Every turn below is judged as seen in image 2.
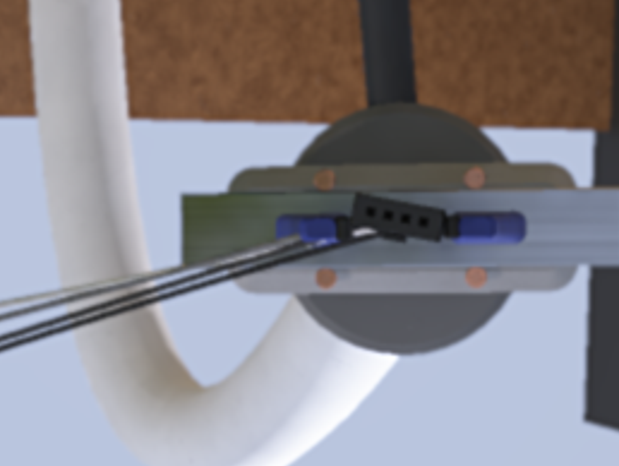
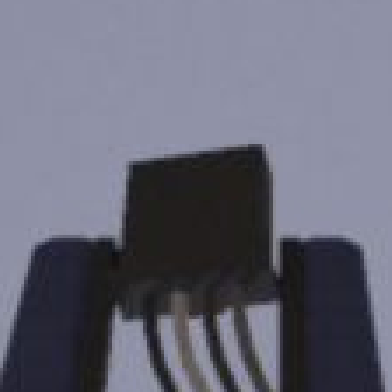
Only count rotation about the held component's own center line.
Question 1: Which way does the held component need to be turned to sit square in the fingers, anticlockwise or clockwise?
Clockwise
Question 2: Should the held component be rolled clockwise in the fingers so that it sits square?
Yes
